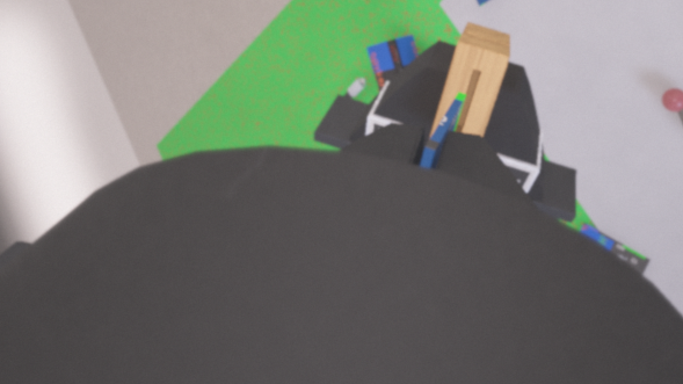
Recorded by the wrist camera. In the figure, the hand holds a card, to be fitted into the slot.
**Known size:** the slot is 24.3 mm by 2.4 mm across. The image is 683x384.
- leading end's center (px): (450,132)
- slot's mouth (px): (465,106)
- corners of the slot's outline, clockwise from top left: (473,69), (481,71), (458,142), (451,140)
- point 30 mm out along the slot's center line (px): (453,152)
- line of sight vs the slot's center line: 22 deg
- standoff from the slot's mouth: 17.7 mm
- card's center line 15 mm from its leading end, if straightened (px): (442,159)
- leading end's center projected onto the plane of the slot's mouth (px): (458,108)

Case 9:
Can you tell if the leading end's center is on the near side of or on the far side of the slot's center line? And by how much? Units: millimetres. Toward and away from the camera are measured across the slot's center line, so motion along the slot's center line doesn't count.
far side, 1.2 mm

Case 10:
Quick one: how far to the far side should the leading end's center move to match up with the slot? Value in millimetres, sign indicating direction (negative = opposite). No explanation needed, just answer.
-1.2

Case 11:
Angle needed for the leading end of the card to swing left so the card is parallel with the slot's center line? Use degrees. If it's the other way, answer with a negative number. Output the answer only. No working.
5

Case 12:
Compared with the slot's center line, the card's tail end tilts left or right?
left

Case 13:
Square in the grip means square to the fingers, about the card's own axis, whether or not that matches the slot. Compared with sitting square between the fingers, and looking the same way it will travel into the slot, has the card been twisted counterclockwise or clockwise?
clockwise

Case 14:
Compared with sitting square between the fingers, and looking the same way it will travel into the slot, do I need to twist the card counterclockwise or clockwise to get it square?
counterclockwise
